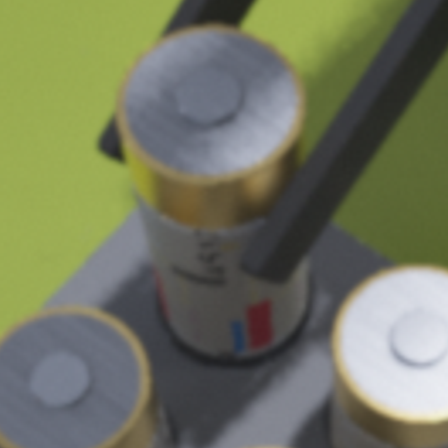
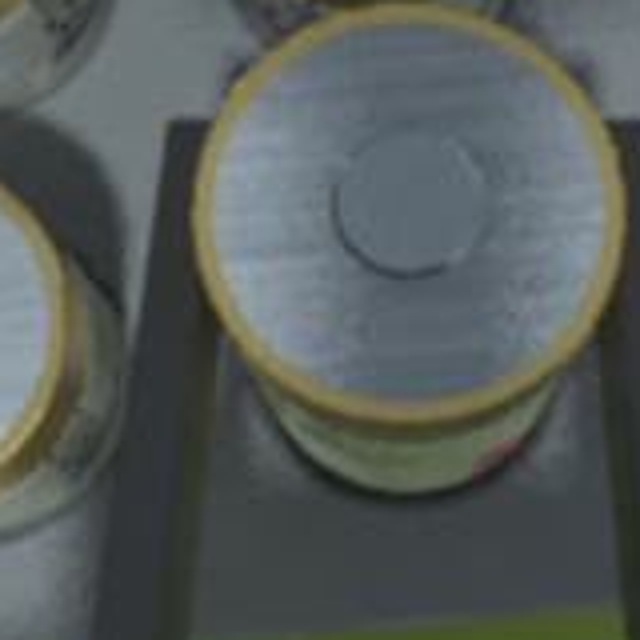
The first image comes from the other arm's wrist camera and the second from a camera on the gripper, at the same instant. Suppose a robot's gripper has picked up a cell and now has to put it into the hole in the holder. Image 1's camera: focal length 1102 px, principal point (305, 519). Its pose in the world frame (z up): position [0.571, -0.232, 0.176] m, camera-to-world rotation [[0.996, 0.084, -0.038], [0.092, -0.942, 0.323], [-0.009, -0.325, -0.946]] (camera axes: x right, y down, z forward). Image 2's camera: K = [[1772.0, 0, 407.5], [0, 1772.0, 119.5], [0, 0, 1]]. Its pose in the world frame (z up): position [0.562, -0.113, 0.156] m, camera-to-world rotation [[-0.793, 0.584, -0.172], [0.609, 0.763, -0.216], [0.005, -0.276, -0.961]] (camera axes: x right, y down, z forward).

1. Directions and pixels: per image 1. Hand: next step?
It's lined up and straight, so slide it straight in.
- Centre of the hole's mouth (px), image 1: (236, 299)
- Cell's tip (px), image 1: (234, 292)
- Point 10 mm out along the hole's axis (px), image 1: (232, 269)
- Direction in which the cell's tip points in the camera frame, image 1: [0.01, 0.32, 0.95]
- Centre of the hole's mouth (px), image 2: (407, 343)
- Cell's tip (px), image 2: (408, 338)
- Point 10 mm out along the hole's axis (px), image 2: (407, 324)
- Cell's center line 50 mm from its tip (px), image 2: (407, 206)
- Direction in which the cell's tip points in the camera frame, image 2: [0.00, 0.28, 0.96]
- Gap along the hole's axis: 2.5 mm
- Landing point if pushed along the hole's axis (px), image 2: (407, 343)
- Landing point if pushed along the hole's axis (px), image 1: (235, 299)
